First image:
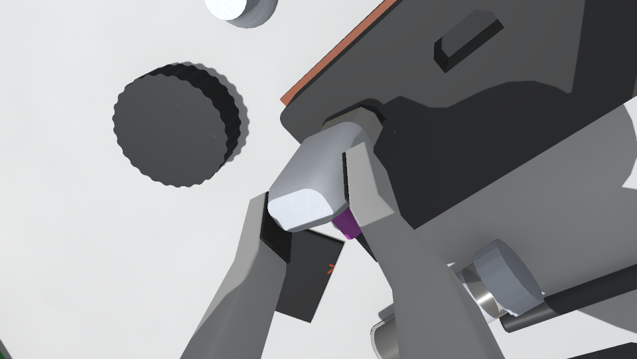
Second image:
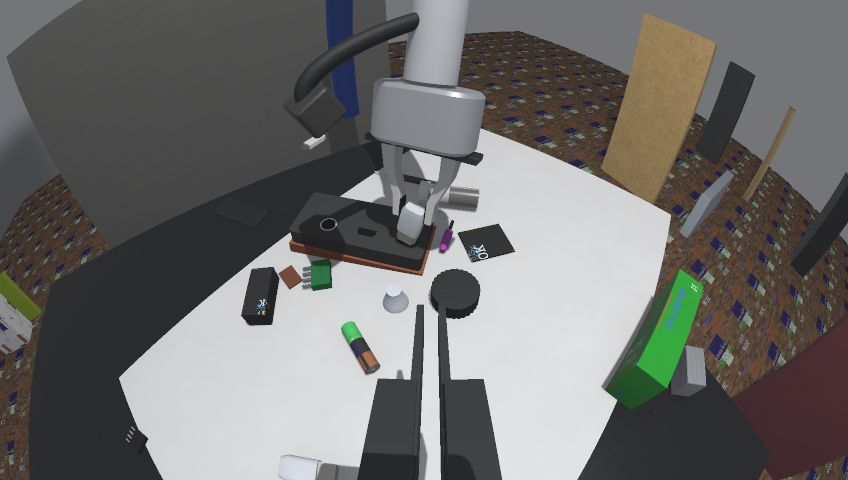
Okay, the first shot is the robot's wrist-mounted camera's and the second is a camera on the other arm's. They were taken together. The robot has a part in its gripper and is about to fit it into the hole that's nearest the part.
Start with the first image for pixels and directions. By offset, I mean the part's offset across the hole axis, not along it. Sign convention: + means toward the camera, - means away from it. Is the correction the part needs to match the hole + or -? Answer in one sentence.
The correction is -.
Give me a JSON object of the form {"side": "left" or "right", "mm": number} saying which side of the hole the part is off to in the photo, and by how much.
{"side": "left", "mm": 1.4}
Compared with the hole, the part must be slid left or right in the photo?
Right
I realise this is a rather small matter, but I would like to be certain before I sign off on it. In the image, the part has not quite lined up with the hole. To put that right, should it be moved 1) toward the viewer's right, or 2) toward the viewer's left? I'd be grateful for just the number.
1
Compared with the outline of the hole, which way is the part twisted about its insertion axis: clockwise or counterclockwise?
It's twisted clockwise.
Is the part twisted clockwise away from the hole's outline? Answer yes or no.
Yes
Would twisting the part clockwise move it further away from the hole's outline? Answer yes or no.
Yes
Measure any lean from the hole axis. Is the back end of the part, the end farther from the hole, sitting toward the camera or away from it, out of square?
Away from it
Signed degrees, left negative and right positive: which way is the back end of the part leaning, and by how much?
-6°
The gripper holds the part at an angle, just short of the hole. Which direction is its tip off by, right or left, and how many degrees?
Right, 6 degrees
